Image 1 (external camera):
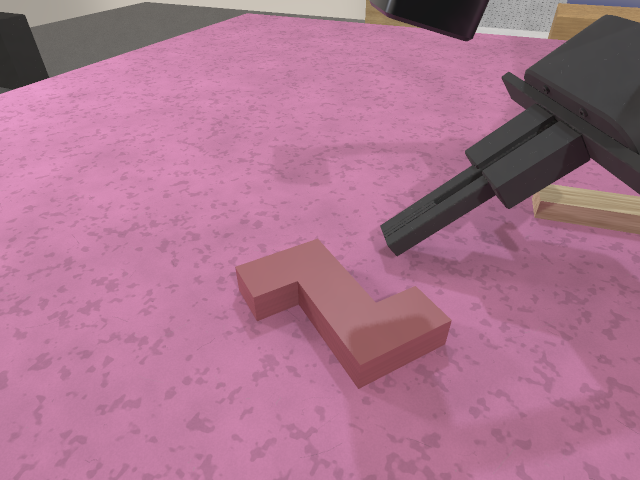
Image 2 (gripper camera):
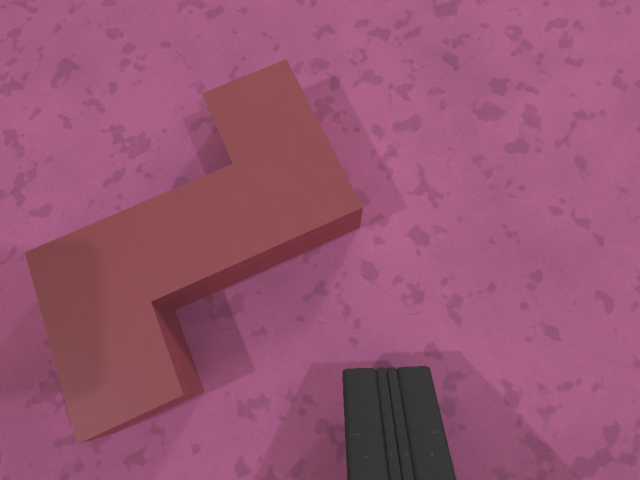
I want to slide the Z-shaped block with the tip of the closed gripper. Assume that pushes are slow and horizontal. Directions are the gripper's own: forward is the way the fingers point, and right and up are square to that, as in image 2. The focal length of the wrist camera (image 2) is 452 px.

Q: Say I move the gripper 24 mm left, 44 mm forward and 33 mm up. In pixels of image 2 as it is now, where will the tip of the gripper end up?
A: [289, 185]

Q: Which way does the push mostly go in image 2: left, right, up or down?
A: up

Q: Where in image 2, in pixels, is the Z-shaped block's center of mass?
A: [203, 239]

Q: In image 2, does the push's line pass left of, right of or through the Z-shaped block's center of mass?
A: Right of it

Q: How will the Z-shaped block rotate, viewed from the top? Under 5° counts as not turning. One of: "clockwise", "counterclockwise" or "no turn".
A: counterclockwise
